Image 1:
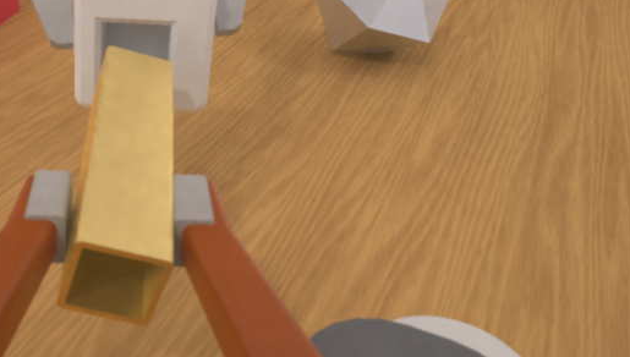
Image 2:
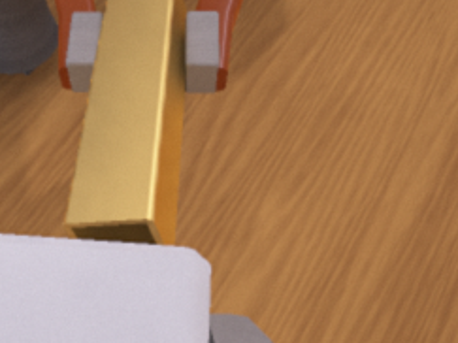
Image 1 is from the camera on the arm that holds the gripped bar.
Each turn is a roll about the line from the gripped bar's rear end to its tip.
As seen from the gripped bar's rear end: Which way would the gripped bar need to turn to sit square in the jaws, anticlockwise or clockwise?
anticlockwise
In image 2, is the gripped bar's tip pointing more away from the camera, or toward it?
toward
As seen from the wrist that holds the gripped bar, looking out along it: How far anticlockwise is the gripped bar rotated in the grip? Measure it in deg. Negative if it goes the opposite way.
-13.3
